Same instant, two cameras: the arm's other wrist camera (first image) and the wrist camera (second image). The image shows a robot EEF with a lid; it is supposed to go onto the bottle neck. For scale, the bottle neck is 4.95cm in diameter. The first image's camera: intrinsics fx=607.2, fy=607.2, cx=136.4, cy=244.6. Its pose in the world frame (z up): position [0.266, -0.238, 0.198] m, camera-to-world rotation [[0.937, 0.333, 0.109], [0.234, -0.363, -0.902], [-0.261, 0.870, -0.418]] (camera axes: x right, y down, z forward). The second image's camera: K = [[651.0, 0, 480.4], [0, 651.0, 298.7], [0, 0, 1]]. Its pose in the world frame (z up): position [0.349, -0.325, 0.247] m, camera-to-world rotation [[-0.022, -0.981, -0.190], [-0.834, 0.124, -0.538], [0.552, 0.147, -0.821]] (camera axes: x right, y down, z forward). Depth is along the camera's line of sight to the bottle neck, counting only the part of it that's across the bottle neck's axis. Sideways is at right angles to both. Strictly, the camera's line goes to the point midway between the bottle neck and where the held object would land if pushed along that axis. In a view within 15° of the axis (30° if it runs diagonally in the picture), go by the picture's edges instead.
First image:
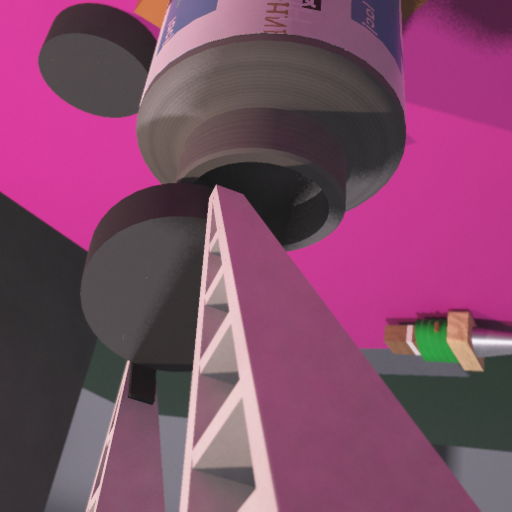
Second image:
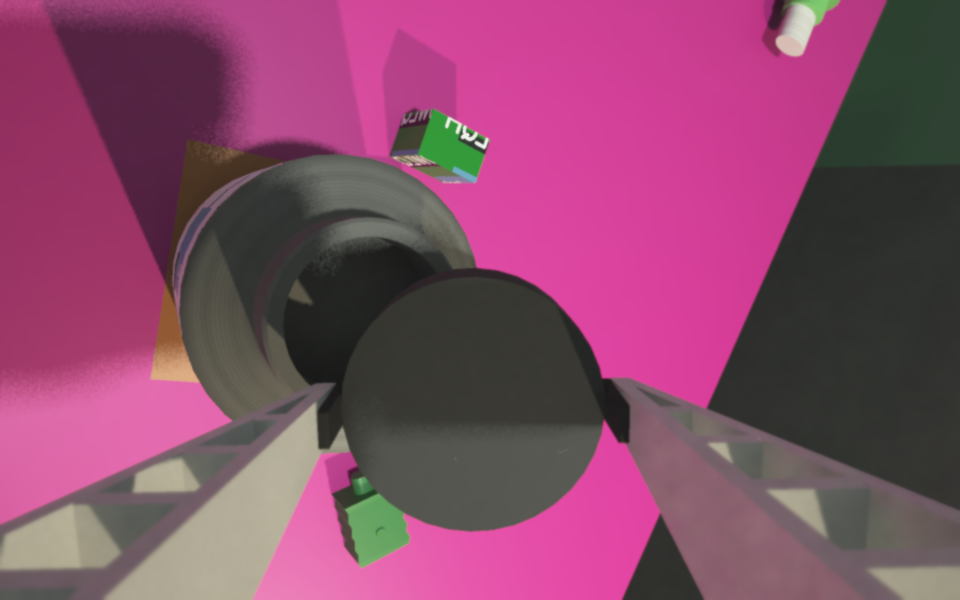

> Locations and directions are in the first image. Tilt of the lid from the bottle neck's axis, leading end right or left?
left
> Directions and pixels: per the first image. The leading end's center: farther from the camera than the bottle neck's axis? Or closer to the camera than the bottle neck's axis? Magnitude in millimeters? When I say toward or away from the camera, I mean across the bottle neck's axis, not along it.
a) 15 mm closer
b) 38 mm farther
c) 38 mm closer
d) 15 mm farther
d
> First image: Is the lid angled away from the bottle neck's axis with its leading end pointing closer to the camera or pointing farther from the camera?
farther
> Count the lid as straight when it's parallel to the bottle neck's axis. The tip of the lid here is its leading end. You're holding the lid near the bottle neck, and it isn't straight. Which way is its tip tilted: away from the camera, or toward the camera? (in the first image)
away
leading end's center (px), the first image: (178, 262)
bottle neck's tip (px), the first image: (256, 208)
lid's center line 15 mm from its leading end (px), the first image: (178, 293)
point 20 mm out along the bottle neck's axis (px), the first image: (249, 266)
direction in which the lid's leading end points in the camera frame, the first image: [0.06, -0.55, 0.83]
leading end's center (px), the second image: (473, 383)
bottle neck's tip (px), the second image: (370, 322)
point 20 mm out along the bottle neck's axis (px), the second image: (398, 337)
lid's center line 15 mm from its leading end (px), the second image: (473, 403)
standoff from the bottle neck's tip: 14 mm
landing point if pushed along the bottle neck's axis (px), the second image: (449, 370)
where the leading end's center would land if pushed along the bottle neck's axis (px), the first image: (185, 225)
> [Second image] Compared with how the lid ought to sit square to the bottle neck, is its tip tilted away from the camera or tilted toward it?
Away from the camera
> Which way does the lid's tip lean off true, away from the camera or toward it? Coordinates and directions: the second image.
Away
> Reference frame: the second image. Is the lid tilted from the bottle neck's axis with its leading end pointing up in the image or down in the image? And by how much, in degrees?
up, 14°
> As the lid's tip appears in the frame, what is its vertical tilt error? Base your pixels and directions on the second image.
Tip tilted up
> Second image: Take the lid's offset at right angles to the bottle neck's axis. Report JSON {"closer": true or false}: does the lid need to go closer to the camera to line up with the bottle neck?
{"closer": true}
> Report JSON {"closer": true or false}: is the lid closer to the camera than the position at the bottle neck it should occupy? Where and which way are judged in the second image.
{"closer": false}
